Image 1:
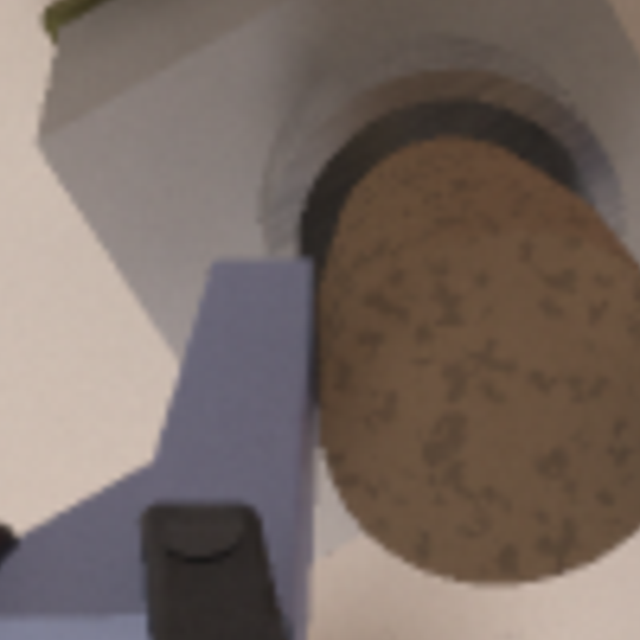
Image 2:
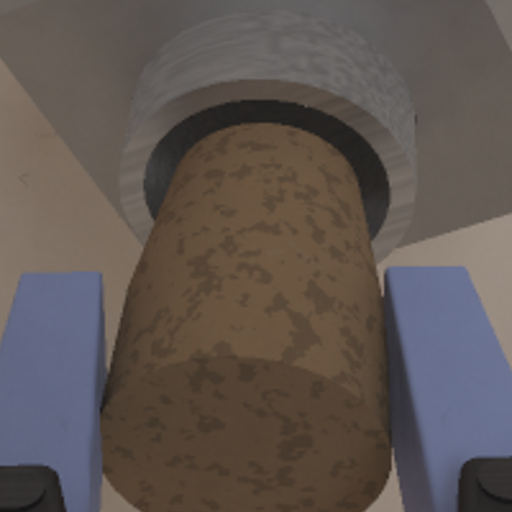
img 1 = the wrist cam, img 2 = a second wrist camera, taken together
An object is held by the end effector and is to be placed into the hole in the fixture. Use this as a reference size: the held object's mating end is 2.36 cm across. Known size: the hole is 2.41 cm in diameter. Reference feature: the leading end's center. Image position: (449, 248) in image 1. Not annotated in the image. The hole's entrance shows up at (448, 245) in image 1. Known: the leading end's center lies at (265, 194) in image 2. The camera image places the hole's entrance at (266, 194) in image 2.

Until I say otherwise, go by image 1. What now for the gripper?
It's lined up and straight, so guide it straight in.
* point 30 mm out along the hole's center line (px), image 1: (504, 397)
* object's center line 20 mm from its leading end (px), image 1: (484, 343)
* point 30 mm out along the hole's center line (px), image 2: (245, 435)
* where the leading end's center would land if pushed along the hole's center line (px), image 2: (266, 192)
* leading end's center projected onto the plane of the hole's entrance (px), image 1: (448, 247)
